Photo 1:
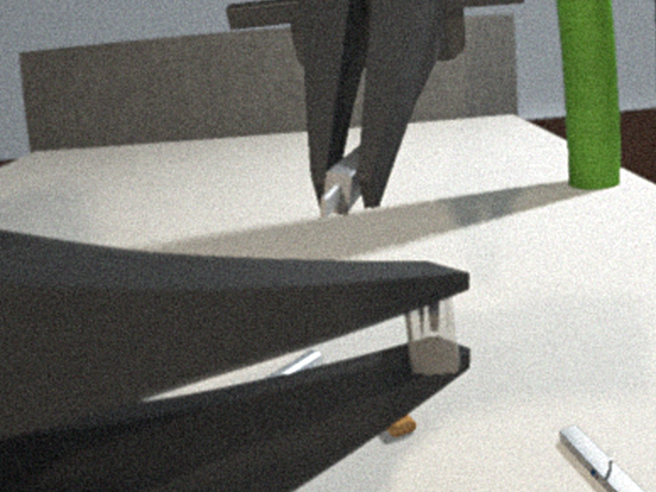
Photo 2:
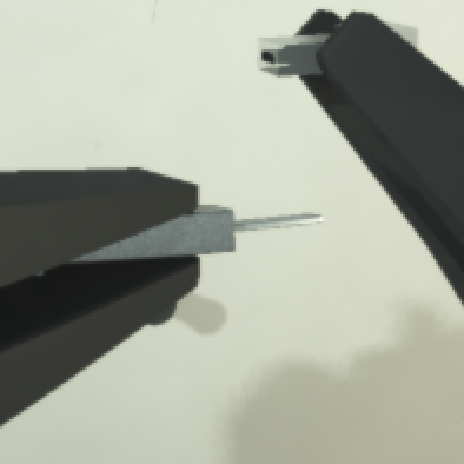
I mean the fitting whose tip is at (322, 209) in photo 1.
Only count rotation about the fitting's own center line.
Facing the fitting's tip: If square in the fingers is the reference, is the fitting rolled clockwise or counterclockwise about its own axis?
clockwise

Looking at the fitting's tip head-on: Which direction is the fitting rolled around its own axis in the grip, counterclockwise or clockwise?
clockwise

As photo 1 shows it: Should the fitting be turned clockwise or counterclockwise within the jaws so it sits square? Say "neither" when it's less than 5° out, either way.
counterclockwise

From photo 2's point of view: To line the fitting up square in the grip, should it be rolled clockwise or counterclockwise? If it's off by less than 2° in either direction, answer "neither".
clockwise
